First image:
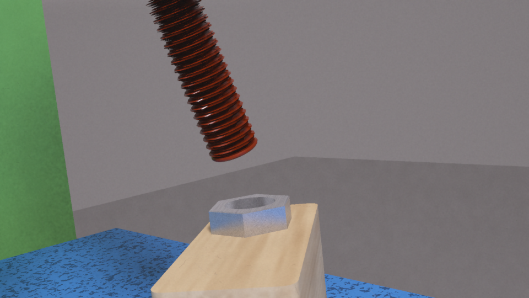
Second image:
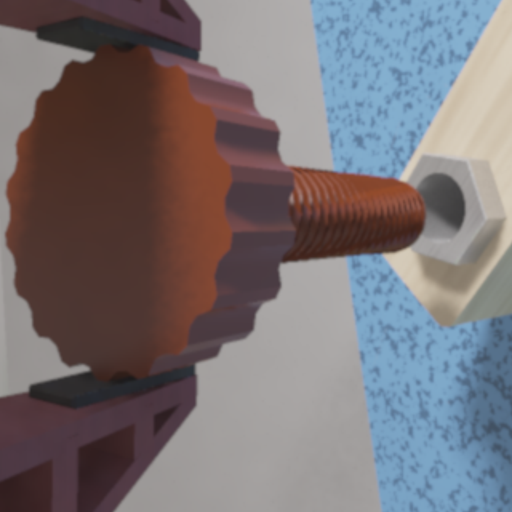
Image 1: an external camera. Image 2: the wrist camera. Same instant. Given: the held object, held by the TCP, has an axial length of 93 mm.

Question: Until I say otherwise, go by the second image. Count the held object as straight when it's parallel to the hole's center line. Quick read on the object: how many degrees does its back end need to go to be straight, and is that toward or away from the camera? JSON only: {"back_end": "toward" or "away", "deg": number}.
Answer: {"back_end": "away", "deg": 19}
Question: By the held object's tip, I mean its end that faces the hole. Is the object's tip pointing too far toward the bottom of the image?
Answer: Yes
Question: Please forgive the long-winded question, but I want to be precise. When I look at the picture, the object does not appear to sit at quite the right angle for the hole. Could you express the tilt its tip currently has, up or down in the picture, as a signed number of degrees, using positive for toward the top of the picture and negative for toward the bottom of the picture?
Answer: -2°
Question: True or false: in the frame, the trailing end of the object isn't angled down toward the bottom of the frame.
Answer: True
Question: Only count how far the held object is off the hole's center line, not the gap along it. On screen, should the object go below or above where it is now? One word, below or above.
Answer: above
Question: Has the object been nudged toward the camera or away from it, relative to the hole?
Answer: Toward it
